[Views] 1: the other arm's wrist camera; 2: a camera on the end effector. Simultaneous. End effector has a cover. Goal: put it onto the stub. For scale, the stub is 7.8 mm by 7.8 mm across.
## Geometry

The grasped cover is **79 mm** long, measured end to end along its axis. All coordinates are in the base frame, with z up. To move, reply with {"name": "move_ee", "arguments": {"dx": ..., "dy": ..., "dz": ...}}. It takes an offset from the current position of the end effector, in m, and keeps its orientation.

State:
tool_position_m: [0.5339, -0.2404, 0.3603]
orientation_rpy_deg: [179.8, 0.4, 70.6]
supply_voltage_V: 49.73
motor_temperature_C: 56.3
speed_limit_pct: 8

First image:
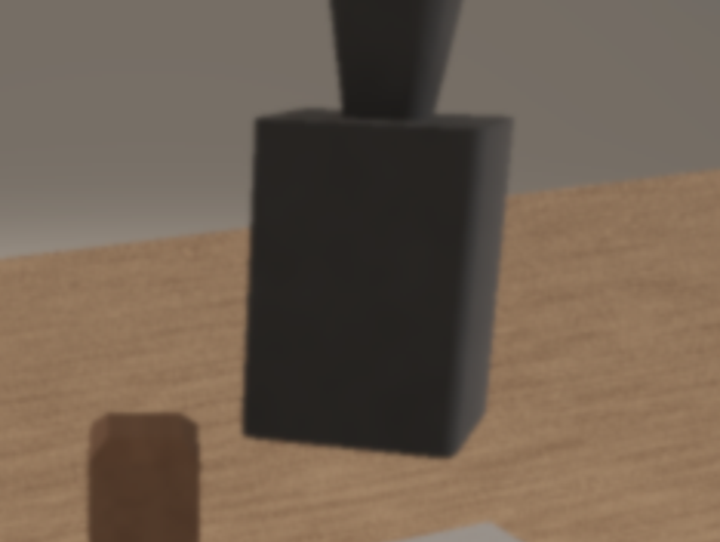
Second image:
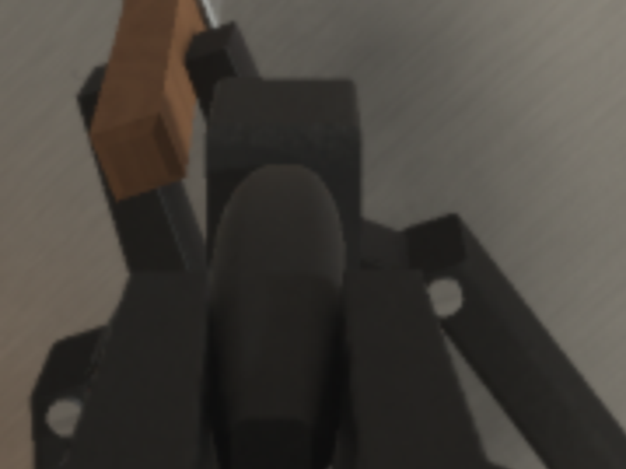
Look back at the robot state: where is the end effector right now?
[0.5339, -0.2404, 0.3603]
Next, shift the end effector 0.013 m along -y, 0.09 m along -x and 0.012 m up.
{"name": "move_ee", "arguments": {"dx": -0.0900, "dy": -0.0130, "dz": 0.0120}}
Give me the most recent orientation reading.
[179.8, 0.4, 70.6]
